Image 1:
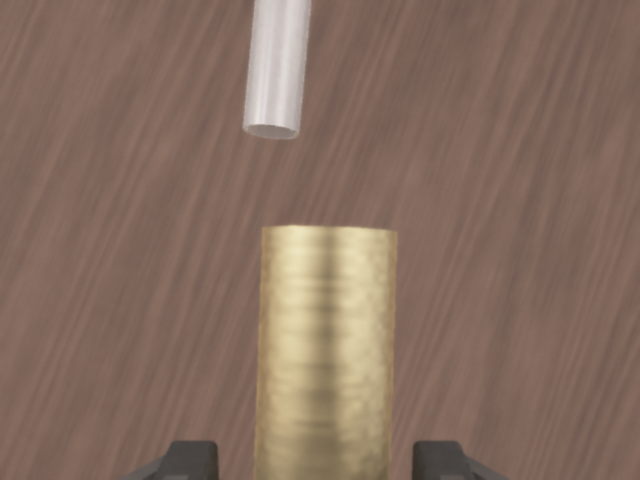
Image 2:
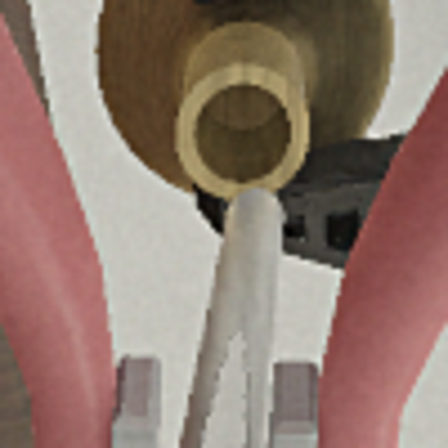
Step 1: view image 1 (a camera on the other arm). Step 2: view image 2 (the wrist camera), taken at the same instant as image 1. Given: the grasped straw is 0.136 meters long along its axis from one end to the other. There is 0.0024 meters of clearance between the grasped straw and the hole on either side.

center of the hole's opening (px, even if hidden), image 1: (329, 230)
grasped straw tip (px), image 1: (271, 131)
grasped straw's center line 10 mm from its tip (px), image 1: (279, 44)
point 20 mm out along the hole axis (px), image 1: (335, 55)
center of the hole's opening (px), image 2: (242, 133)
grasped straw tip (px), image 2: (255, 217)
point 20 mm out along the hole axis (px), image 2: (241, 174)
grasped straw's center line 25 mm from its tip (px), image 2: (248, 267)
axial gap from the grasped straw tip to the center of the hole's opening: 10.8 mm
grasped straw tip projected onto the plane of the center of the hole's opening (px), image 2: (254, 194)
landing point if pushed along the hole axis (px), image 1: (267, 228)
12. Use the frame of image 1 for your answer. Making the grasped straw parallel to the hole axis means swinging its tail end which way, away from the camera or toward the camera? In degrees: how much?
1° toward
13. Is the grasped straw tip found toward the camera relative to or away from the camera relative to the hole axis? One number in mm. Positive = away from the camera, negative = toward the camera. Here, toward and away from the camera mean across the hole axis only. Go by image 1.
-0.4
